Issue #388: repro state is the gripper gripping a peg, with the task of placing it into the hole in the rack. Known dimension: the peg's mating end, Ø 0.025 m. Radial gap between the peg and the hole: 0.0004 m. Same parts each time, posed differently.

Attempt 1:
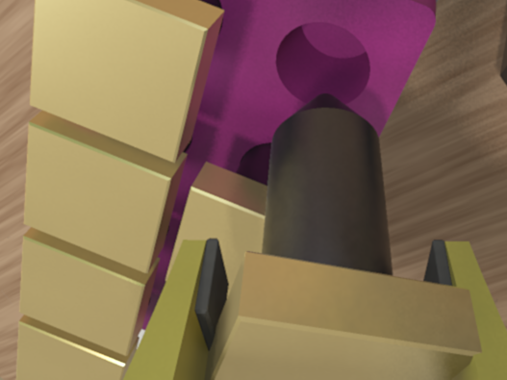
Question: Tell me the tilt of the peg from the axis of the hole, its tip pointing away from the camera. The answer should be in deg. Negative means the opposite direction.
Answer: -9

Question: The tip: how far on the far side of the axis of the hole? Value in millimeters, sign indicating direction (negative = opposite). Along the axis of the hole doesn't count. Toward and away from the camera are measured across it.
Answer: 3

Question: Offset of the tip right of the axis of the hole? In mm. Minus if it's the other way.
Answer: 4
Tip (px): (325, 101)

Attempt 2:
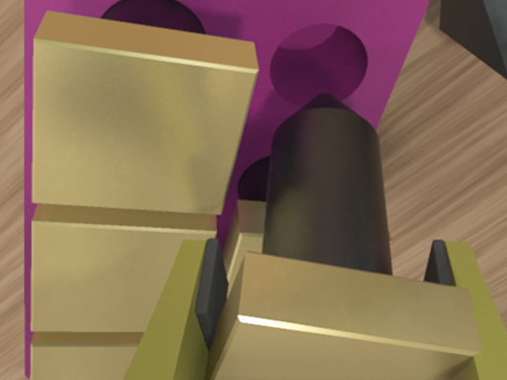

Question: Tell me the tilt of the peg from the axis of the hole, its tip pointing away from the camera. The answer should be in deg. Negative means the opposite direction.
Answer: -4

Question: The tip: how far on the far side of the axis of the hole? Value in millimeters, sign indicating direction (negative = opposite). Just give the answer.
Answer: 5
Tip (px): (325, 101)

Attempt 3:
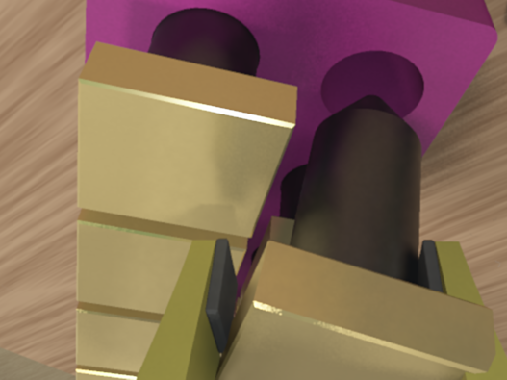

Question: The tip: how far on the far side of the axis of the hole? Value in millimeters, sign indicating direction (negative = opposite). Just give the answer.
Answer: 3

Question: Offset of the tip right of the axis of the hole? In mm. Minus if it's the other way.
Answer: 0
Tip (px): (372, 103)
